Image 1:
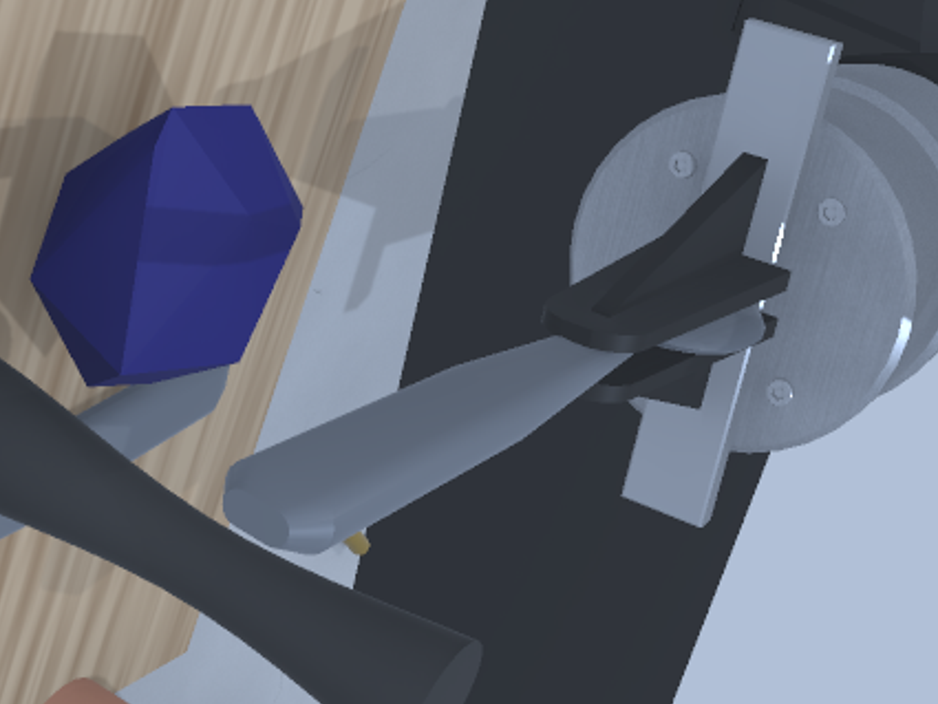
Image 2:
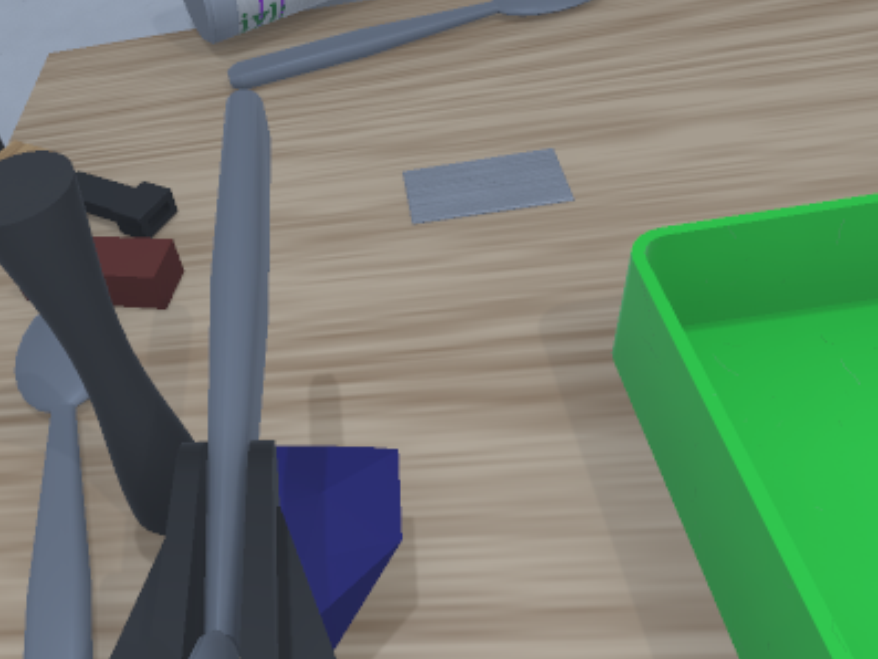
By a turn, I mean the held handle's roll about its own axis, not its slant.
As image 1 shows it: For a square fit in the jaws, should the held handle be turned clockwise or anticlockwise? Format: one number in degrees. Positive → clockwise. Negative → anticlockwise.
-7
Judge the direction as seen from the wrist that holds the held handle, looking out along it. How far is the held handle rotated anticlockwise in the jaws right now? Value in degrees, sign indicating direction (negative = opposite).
7
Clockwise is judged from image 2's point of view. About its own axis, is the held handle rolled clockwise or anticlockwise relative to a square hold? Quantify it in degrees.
7° anticlockwise
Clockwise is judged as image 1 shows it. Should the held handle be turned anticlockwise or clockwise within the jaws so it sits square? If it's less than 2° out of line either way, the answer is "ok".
Anticlockwise
